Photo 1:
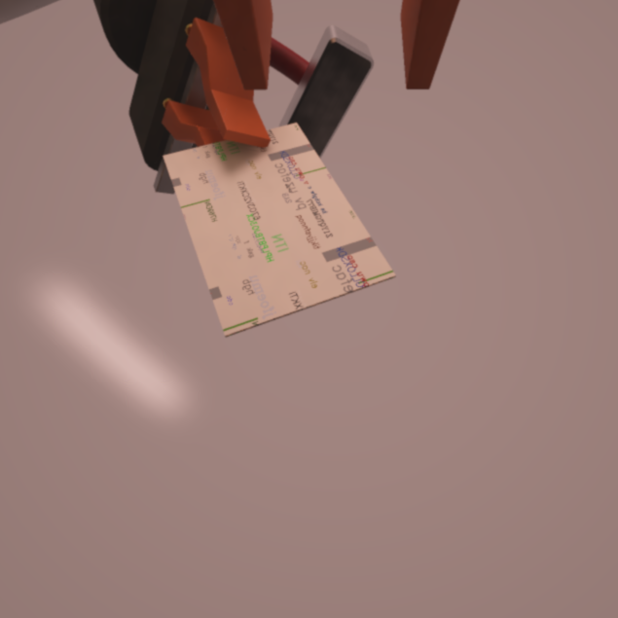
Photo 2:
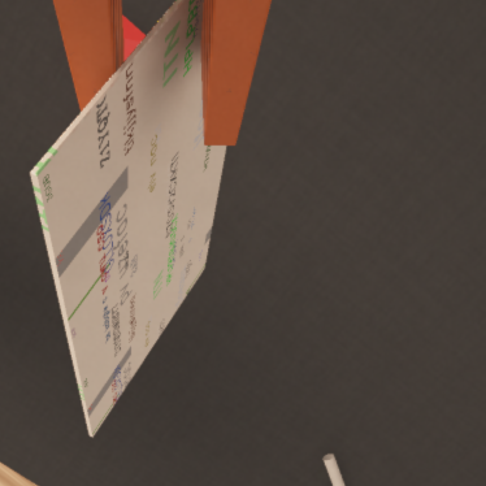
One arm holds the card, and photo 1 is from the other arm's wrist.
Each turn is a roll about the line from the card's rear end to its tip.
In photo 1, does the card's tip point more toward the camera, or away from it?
toward
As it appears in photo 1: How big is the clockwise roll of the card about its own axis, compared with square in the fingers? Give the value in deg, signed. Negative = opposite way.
-30
